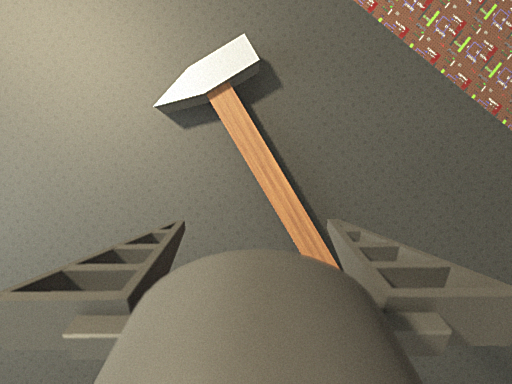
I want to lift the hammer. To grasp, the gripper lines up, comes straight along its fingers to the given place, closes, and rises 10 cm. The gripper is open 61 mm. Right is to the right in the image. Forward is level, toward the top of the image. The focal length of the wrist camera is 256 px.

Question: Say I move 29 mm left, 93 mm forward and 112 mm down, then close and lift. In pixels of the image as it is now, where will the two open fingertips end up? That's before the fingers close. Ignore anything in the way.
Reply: [186, 95] and [258, 94]

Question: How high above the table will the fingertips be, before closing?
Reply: 5 mm

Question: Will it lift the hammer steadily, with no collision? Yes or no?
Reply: No
